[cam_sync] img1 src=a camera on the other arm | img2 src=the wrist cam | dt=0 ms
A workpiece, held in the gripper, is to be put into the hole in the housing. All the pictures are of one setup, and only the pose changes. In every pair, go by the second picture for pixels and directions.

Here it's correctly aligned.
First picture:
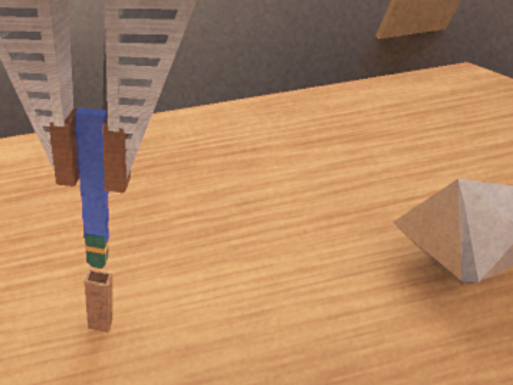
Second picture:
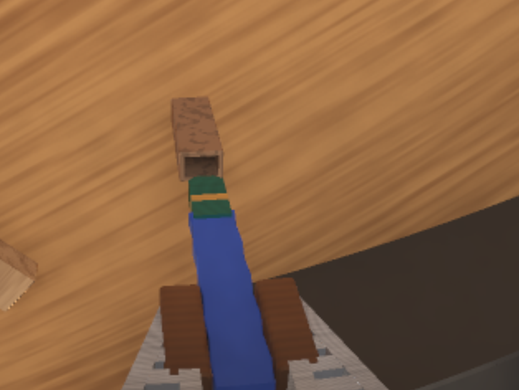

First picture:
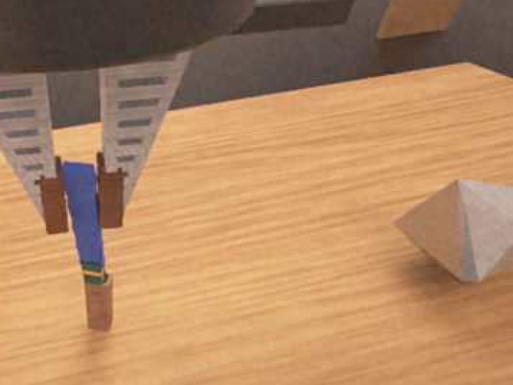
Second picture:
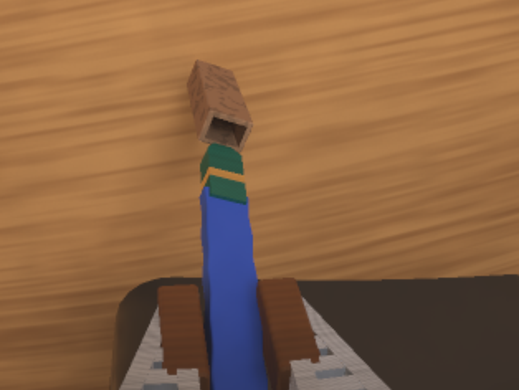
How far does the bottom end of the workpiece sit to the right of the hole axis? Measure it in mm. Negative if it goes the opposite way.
-3

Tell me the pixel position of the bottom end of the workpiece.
(220, 149)

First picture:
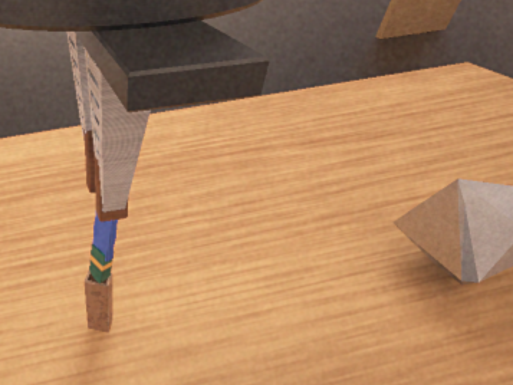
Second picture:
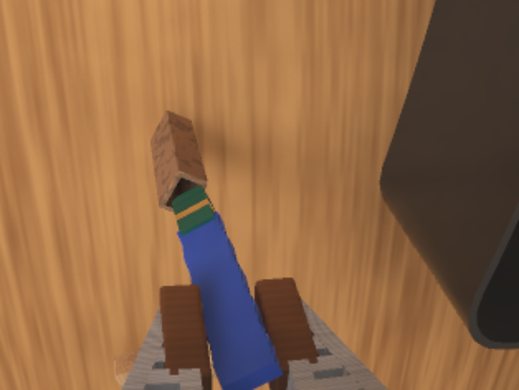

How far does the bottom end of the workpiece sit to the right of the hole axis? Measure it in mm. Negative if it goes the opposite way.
1

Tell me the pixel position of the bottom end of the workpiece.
(189, 195)
